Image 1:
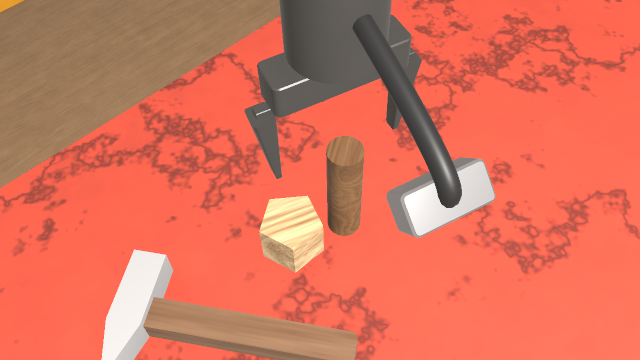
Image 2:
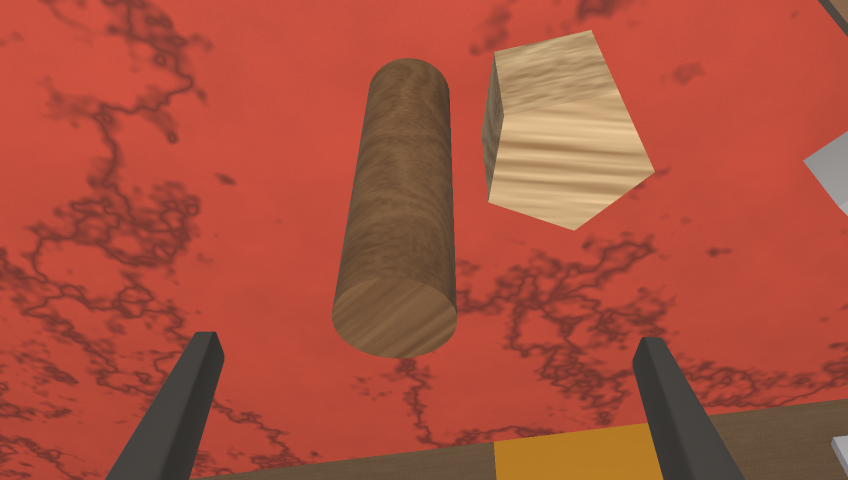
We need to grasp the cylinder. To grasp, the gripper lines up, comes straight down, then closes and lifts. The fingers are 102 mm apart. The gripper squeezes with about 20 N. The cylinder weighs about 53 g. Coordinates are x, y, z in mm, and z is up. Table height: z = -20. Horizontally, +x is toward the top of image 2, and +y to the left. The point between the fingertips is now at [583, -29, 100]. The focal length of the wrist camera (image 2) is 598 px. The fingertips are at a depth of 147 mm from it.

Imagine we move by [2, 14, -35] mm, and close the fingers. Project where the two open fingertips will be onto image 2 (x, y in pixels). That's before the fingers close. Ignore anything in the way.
[203, 242] and [559, 246]

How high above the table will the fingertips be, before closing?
85 mm

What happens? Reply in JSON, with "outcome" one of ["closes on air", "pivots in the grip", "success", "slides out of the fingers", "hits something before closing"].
{"outcome": "success"}
